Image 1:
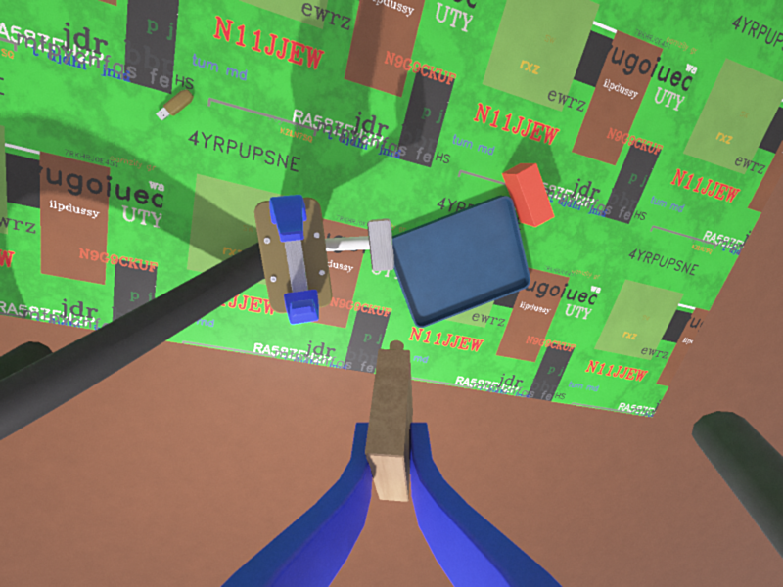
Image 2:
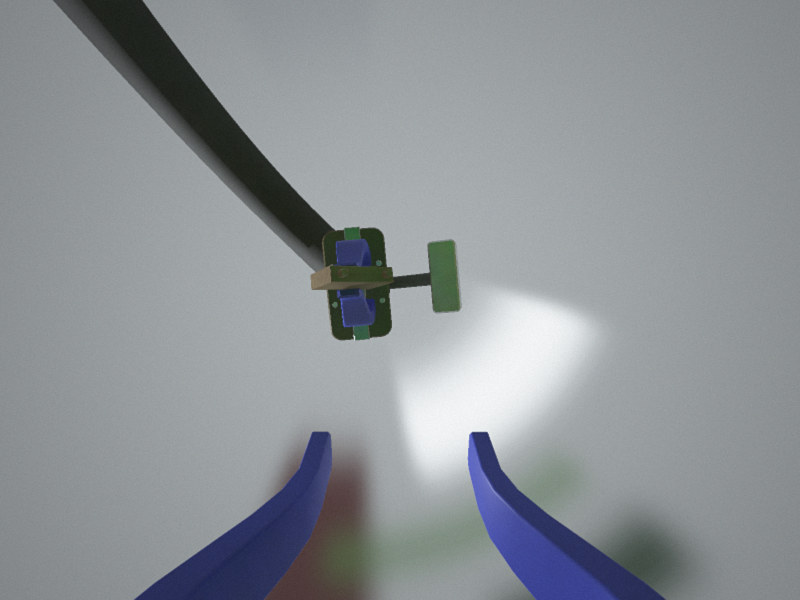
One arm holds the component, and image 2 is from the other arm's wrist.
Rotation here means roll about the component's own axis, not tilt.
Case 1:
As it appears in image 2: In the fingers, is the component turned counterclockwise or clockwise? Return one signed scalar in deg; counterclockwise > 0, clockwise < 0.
-4
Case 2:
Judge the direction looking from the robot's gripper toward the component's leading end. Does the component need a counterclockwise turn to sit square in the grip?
No
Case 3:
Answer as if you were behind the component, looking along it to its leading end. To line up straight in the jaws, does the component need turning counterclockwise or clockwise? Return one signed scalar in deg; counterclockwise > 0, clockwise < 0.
-4
